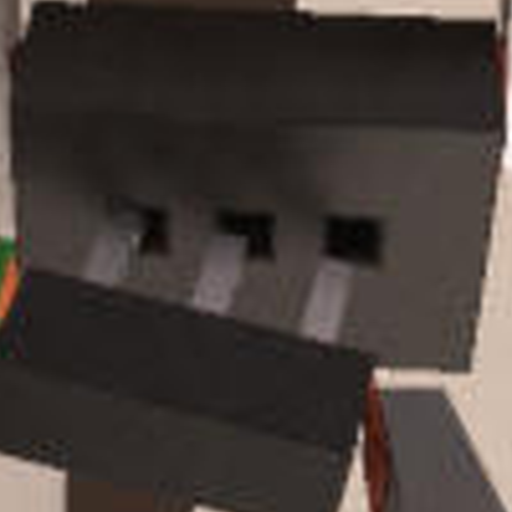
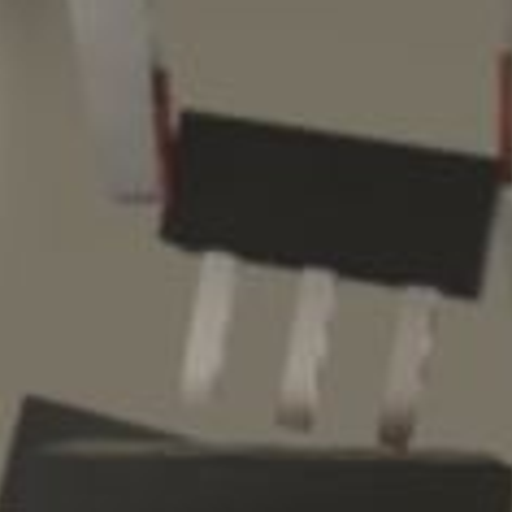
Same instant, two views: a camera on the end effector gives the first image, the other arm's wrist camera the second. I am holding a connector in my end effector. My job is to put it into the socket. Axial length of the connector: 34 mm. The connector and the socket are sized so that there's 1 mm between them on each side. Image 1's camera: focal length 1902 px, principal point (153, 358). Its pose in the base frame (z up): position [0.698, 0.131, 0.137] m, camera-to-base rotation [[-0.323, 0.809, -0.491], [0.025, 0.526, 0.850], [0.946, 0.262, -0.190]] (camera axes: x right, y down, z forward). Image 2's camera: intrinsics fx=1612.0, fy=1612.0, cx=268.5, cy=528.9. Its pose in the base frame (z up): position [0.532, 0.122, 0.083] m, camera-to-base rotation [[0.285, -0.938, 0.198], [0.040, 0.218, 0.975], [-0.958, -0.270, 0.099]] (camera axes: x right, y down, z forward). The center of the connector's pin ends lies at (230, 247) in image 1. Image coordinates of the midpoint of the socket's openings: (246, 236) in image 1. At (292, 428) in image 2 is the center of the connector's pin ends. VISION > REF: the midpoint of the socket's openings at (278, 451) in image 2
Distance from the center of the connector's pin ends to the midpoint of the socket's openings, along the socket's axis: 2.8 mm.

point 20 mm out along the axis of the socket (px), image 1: (238, 351)
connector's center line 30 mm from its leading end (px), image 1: (168, 427)
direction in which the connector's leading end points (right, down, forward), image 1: [0.24, -0.64, 0.73]
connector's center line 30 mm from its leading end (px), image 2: (339, 174)
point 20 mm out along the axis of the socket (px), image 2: (282, 280)
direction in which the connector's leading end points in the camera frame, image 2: [-0.18, 0.98, 0.08]
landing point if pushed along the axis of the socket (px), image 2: (292, 452)
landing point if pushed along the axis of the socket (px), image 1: (231, 232)
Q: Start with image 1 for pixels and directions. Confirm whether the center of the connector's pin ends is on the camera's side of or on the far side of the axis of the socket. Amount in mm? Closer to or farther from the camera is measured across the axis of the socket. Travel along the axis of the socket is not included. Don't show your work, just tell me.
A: camera's side, 0.4 mm
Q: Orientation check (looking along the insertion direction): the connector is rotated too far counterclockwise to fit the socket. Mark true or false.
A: False
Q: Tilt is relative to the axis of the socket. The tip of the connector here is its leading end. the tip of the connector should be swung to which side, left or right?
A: left
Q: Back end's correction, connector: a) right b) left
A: a
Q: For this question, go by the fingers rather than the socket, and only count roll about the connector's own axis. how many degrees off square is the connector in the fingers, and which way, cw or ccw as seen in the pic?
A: 7° cw
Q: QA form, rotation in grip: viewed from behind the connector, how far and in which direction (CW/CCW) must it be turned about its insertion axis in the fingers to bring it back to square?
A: 7° CCW
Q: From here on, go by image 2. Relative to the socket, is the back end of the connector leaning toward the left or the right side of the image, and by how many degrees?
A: Toward the right side, 9 degrees
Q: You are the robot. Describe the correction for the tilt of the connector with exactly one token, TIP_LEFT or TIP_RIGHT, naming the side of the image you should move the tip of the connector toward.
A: TIP_RIGHT
